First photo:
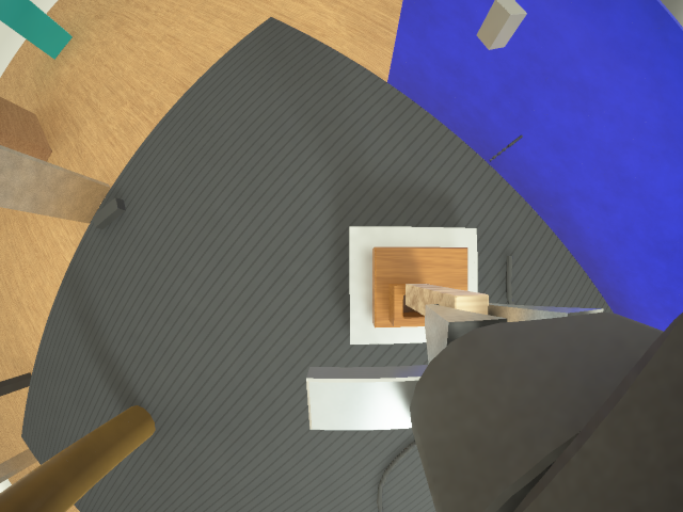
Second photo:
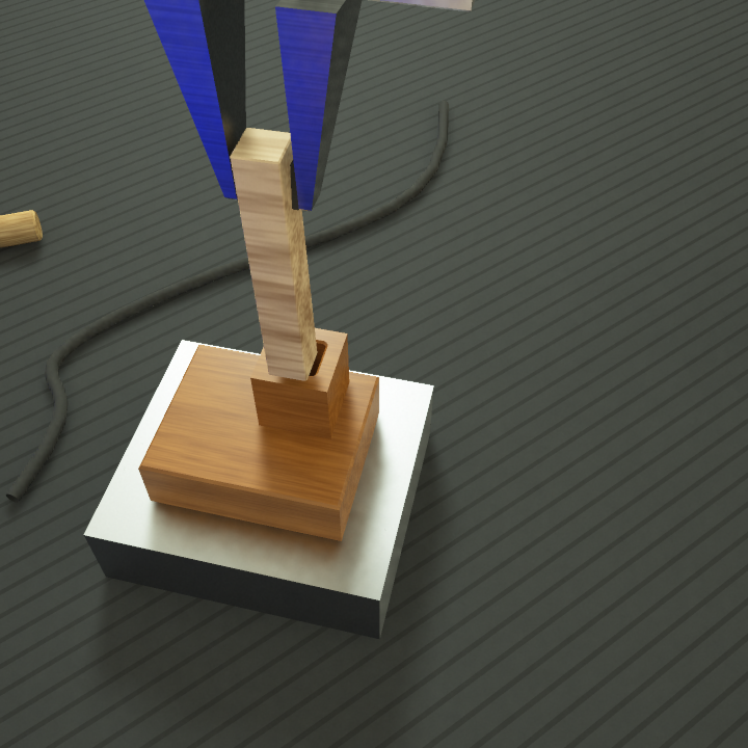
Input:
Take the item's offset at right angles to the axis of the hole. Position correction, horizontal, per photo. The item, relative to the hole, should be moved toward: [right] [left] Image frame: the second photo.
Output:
Right

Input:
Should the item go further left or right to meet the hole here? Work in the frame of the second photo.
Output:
right

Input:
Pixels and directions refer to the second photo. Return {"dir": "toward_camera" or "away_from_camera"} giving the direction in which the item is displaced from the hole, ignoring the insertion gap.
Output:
{"dir": "toward_camera"}

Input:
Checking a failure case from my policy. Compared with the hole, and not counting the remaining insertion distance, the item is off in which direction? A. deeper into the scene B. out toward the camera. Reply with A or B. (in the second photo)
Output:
B

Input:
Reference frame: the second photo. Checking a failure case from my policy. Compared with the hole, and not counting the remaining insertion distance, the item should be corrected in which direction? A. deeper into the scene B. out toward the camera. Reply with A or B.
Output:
A
